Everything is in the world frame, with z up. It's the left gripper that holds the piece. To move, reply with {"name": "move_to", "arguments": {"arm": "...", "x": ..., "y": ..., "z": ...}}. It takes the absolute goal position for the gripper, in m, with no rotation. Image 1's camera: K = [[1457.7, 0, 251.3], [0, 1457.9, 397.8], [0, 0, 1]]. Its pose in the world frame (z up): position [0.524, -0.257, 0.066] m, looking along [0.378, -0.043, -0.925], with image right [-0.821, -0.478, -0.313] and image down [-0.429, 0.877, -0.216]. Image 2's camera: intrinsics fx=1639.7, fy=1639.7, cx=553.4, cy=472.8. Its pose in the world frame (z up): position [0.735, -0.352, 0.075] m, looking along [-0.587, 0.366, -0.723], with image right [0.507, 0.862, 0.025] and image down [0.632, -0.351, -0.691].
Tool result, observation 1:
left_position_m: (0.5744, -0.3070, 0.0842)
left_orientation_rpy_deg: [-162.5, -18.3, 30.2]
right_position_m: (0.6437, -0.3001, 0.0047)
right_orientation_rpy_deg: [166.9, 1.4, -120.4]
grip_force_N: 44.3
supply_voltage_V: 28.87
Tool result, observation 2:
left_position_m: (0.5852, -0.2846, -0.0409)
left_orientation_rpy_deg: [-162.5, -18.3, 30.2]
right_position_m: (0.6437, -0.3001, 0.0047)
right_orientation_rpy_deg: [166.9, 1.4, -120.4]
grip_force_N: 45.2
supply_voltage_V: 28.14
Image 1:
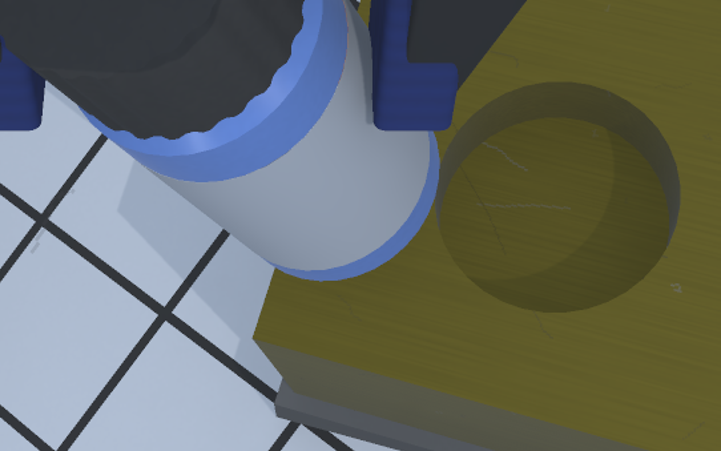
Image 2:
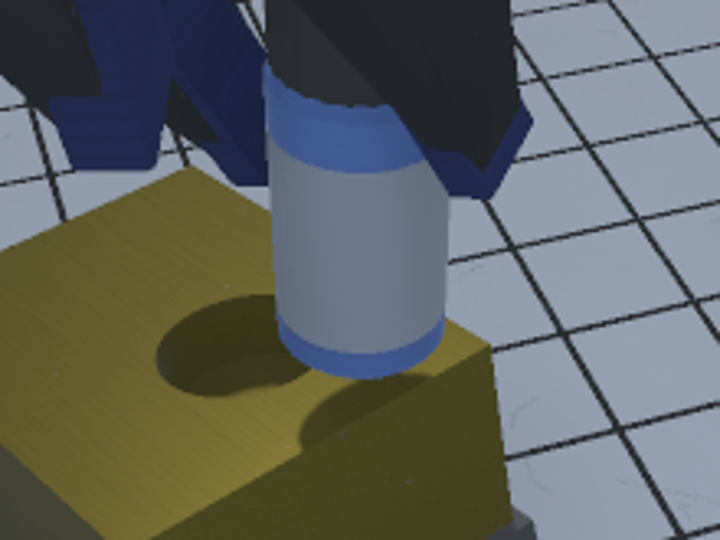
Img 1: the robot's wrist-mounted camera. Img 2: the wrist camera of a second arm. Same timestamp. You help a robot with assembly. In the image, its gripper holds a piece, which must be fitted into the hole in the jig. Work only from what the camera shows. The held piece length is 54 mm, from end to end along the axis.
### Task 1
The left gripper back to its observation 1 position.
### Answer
{"name": "move_to", "arguments": {"arm": "left", "x": 0.5744, "y": -0.3070, "z": 0.0842}}

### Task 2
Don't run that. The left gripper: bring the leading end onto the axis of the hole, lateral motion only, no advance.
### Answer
{"name": "move_to", "arguments": {"arm": "left", "x": 0.5662, "y": -0.2954, "z": -0.0442}}
